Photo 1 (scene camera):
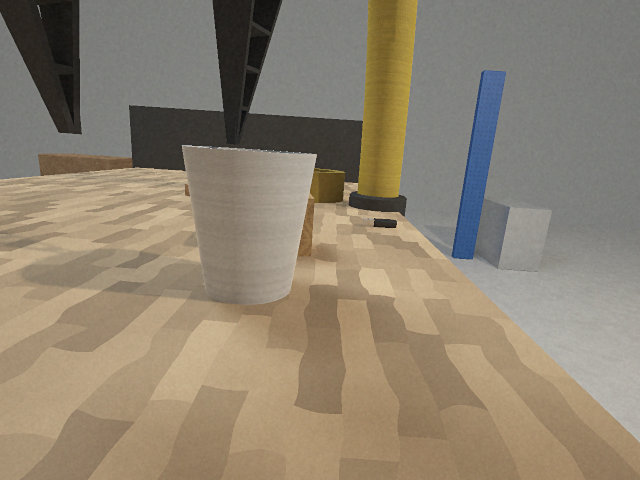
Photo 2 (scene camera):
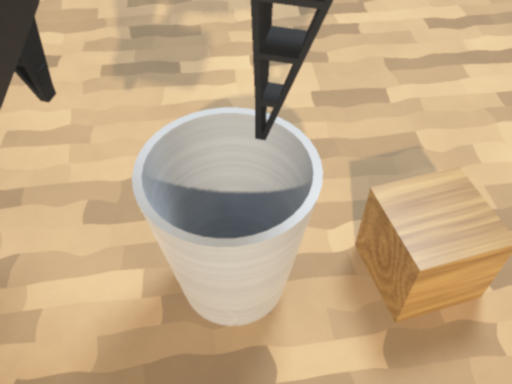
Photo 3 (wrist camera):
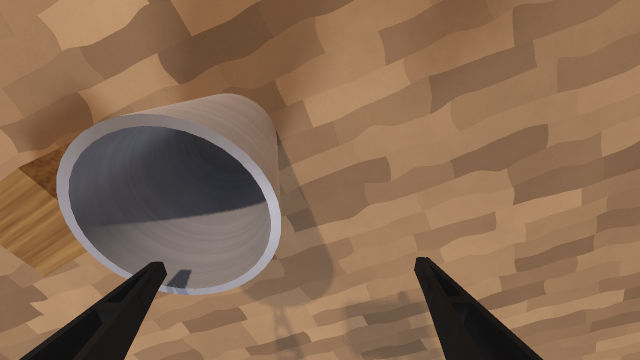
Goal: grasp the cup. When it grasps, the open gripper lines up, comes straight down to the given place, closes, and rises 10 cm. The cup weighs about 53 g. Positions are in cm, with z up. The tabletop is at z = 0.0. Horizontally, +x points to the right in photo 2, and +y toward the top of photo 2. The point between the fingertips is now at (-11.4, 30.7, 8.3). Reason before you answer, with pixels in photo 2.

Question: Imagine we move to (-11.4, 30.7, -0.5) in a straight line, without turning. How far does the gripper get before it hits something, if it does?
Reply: Path of the gripper's tip: (151, 115) to (176, 239)
Height above the table: 8.3 cm to -0.5 cm
After 3.1 cm, a finger hits the cup at (292, 132).
Answer: About 3.1 cm
